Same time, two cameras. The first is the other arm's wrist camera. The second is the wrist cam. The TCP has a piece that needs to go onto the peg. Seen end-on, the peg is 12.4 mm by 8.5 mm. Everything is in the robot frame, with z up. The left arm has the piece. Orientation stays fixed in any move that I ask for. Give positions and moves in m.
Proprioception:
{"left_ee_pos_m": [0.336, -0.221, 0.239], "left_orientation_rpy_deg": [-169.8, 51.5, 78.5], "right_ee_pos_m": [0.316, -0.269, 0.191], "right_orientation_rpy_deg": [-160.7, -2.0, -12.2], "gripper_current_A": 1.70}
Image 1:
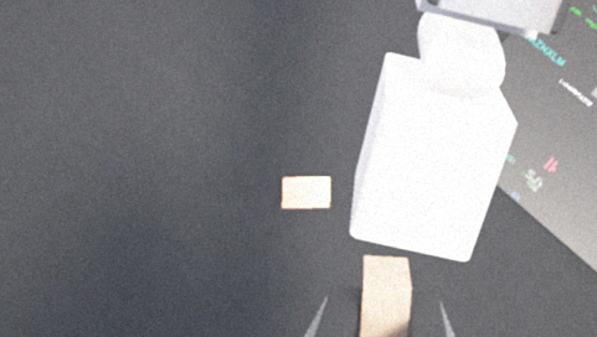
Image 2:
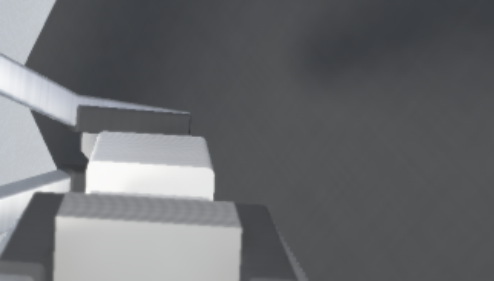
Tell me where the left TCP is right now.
[0.336, -0.221, 0.239]
